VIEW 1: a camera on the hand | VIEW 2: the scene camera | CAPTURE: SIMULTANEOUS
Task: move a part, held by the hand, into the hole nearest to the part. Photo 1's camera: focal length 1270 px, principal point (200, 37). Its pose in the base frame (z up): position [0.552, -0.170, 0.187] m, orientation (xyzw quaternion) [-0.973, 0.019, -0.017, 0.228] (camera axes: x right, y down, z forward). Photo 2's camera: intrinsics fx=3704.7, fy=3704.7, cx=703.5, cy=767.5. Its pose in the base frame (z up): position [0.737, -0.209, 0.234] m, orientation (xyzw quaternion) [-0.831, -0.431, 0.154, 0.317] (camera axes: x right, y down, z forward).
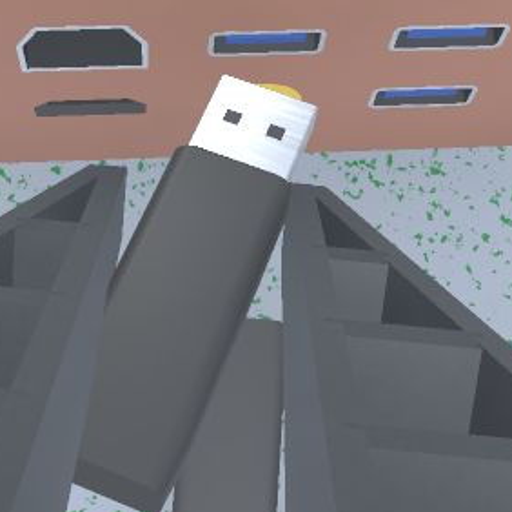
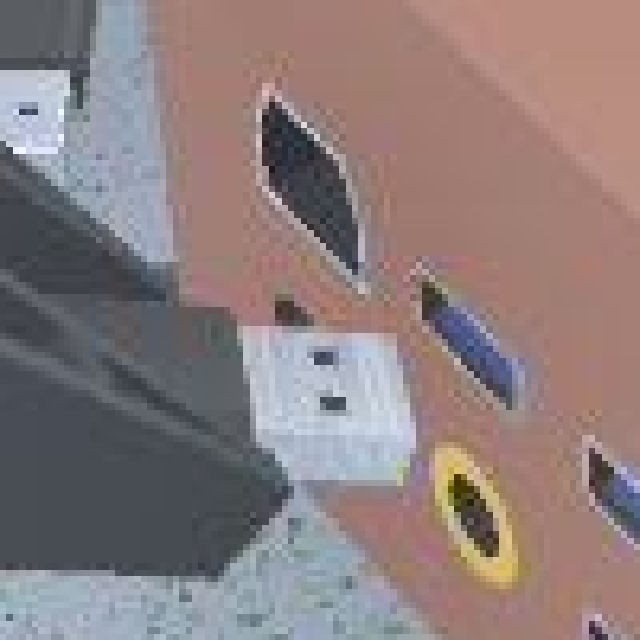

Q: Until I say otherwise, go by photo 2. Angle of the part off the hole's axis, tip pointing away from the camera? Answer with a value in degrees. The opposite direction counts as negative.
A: -6.8
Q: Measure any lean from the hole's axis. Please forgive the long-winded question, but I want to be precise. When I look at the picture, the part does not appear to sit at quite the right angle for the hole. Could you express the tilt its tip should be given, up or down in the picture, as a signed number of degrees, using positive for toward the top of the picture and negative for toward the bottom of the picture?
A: +27.4°
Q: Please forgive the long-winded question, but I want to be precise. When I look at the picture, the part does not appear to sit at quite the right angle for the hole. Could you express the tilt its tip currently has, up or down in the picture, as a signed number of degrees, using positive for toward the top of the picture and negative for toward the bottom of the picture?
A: -27.4°
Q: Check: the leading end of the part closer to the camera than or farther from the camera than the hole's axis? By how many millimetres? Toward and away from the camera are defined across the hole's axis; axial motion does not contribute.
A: 2.4 mm farther
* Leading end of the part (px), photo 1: (268, 100)
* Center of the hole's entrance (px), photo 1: (266, 43)
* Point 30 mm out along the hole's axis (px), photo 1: (285, 292)
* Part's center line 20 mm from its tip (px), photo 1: (208, 233)
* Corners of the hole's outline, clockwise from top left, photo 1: (214, 35), (321, 31), (317, 50), (213, 54)
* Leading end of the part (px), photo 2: (400, 409)
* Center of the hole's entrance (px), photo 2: (467, 343)
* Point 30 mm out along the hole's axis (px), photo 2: (103, 509)
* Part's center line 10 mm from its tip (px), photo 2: (264, 401)
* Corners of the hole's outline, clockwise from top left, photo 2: (419, 269), (515, 366), (516, 418), (421, 321)
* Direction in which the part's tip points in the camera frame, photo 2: [0.95, 0.03, 0.31]
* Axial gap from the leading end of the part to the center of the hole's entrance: 5.9 mm
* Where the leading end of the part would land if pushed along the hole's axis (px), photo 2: (469, 378)
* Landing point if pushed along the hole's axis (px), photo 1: (265, 55)
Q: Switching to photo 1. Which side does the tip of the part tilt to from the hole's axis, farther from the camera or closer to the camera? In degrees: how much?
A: 17.5° farther
